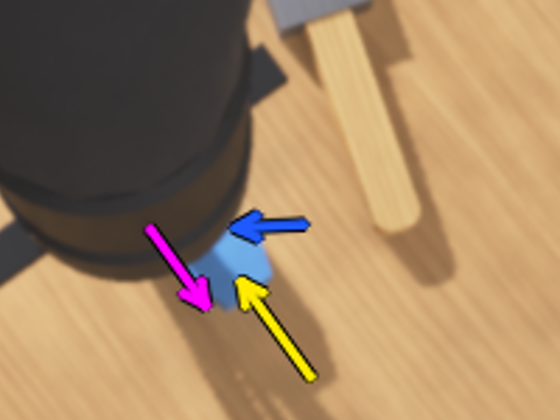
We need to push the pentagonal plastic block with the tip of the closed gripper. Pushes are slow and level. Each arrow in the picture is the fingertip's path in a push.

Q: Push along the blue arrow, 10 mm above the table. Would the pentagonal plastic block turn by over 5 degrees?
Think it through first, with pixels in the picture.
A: The push goes from (303, 224) to (235, 227).
In the picture, it goes mostly left.
The center of mass is at (227, 264).
The push's line passes above the center of mass.
Pushing left, above the center of mass, turns it counterclockwise.
Answer: Yes
